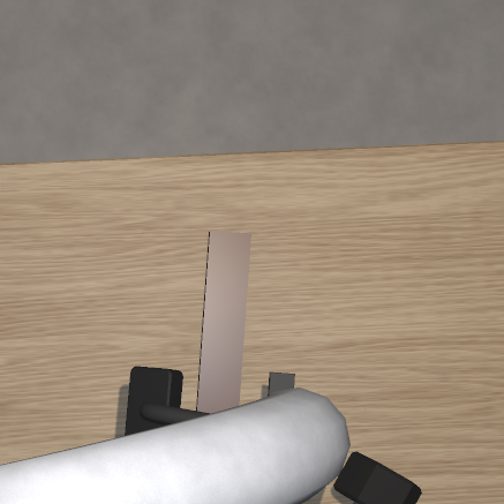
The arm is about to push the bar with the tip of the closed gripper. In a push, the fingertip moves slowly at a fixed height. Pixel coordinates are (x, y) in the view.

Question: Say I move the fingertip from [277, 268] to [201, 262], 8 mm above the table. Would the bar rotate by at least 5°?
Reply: Yes
